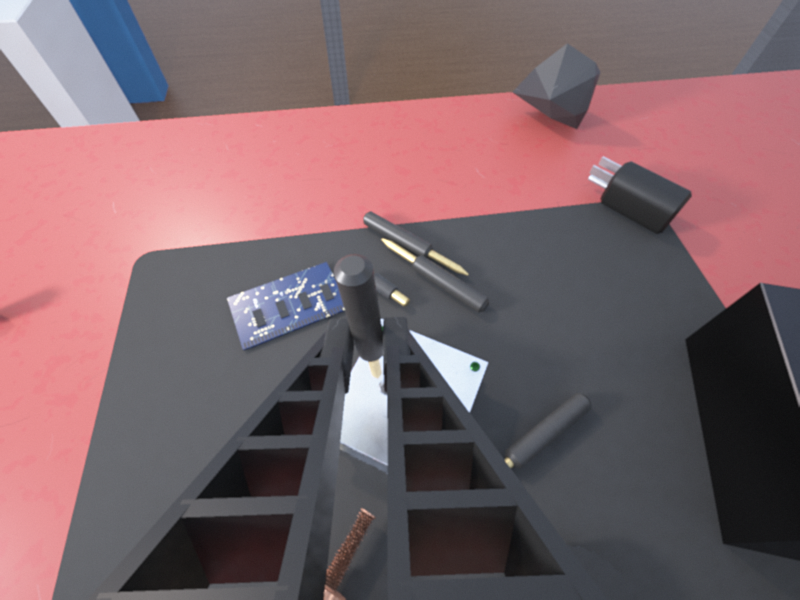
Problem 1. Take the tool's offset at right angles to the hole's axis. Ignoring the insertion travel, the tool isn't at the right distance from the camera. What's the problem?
It's too close to the camera.
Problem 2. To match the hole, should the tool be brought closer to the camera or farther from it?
Farther
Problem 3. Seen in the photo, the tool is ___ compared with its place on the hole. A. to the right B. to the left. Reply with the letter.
B
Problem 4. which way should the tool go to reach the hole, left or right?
right
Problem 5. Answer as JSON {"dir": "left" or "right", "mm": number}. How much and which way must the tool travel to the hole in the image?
{"dir": "right", "mm": 4.0}
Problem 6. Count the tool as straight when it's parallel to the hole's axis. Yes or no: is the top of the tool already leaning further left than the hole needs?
yes
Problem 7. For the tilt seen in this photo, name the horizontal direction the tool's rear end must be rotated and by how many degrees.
Right, 2°
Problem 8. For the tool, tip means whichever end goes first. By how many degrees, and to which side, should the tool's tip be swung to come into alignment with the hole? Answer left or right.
2 degrees, left
